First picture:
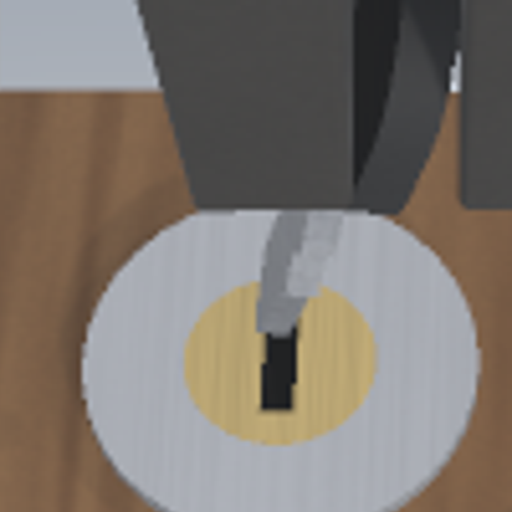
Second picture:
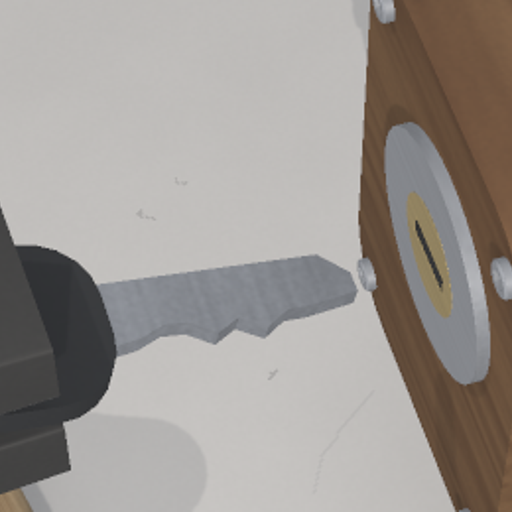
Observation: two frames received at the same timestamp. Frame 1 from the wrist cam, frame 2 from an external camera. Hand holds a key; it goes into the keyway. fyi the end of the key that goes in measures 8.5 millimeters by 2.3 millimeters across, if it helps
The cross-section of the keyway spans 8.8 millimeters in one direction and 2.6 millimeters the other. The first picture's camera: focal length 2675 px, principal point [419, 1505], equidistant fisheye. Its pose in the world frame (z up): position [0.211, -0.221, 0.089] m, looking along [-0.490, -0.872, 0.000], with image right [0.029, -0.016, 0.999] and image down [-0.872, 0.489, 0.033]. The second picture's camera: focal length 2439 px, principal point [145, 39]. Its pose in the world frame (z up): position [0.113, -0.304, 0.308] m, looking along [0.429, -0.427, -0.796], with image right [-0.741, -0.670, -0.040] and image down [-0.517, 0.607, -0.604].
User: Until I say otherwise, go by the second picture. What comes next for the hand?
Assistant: Tilt the key's back end 6° toward the bottom of the picture and 11° away from the viewer, pivoting on its leading end. Move the key 1.3 mm toward the top of the picture and 0.7 mm away from the viewer. Then slide it straight in.
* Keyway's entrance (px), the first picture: [279, 360]
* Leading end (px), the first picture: [272, 318]
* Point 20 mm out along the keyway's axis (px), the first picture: [266, 230]
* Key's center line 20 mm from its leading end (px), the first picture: [327, 183]
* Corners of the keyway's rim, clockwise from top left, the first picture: [265, 309], [299, 310], [294, 411], [259, 411]
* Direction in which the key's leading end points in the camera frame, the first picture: [-0.23, 0.04, 0.97]
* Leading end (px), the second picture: [351, 287]
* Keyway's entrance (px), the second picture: [429, 254]
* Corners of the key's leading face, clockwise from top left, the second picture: [350, 272], [357, 290], [353, 303], [345, 284]
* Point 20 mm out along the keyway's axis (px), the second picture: [257, 300]
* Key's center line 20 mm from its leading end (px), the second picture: [181, 311]
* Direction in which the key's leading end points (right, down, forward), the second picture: [0.95, -0.10, 0.31]
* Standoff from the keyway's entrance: 9.6 mm
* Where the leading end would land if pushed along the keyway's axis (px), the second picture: [433, 265]
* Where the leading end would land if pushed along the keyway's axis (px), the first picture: [278, 377]
